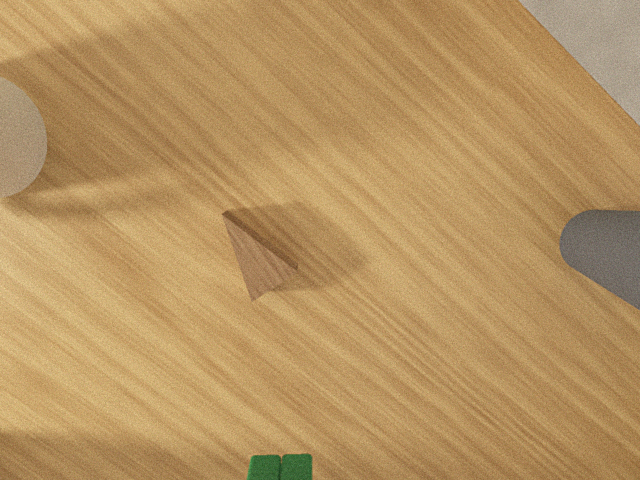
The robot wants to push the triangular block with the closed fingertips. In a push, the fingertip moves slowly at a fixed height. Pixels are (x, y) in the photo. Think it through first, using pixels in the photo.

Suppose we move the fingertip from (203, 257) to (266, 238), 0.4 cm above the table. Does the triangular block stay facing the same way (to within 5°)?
Center of mass: (258, 259)
Looking along the push, its line passes 1.1 cm left of the center of mass.
Pushing on the left turns it clockwise.
Answer: No.
